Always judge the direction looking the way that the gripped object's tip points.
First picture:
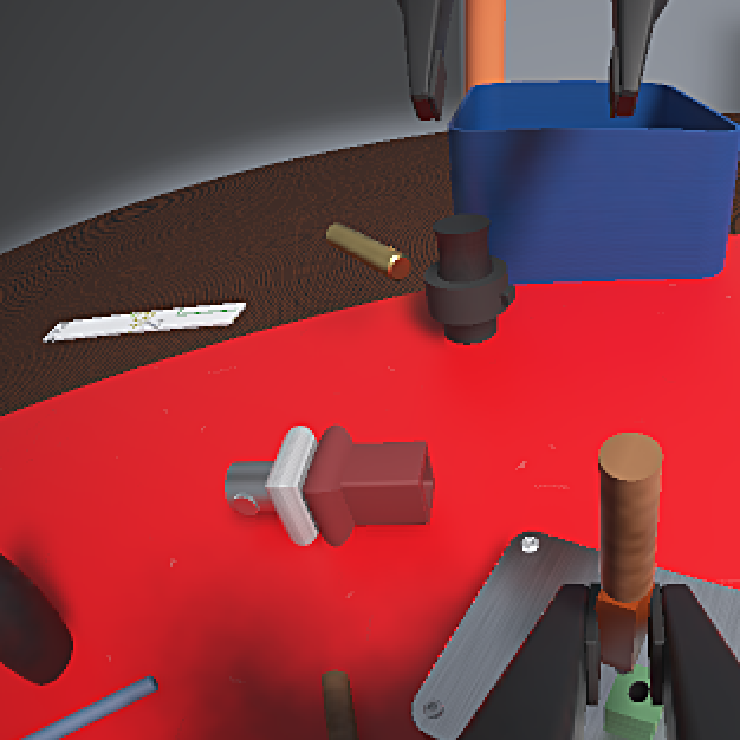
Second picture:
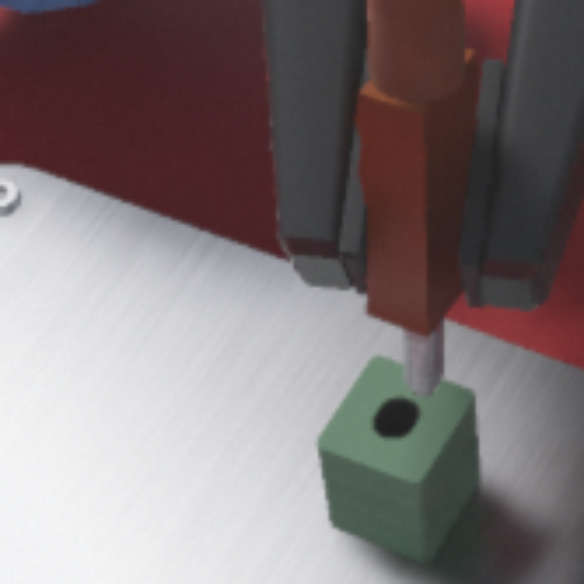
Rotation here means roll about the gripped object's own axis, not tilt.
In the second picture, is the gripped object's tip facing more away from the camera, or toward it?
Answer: Away
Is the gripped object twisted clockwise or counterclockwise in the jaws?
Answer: Clockwise
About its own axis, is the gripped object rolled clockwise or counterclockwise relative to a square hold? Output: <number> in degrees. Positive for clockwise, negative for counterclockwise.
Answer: 19
